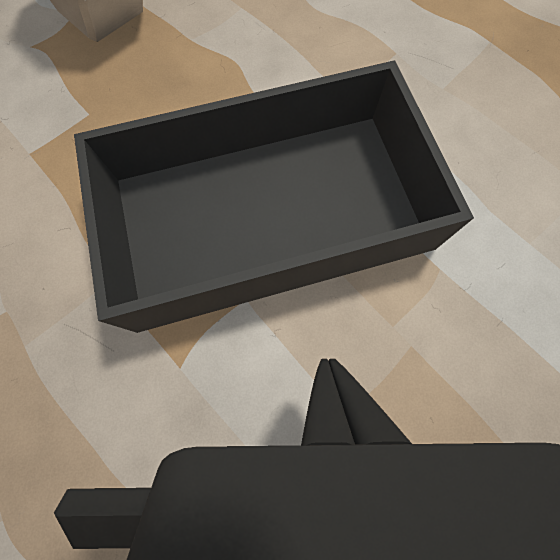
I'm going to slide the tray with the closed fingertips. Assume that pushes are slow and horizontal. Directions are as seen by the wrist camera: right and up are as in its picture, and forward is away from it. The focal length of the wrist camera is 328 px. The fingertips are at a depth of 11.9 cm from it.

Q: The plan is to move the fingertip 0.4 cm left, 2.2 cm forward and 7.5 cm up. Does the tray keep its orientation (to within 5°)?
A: No
